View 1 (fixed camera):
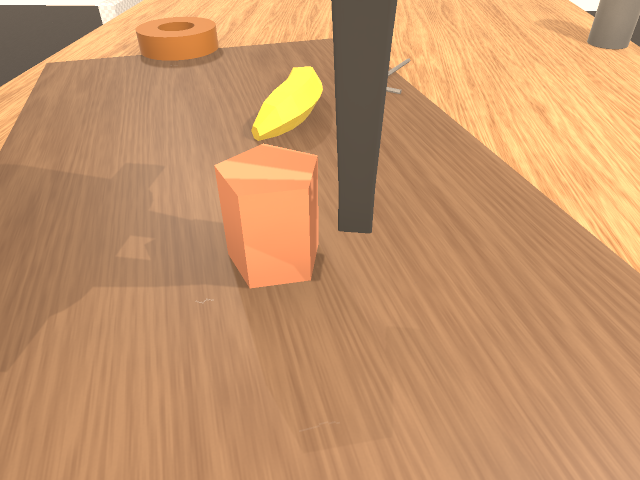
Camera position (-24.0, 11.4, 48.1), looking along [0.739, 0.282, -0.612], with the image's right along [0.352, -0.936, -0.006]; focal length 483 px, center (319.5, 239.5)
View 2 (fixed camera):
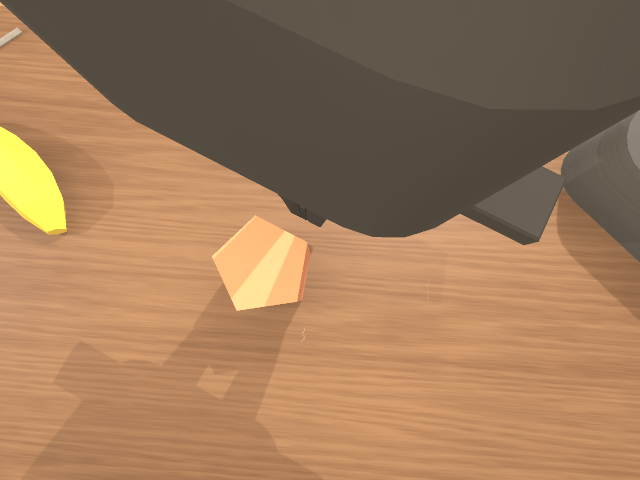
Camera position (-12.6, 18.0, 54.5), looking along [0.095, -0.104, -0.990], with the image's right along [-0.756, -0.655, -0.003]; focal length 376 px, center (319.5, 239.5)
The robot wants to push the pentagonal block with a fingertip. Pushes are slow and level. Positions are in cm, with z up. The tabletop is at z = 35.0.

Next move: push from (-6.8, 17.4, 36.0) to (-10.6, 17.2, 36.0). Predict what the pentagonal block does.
It slides, and turns clockwise by about 60° (seen from above).
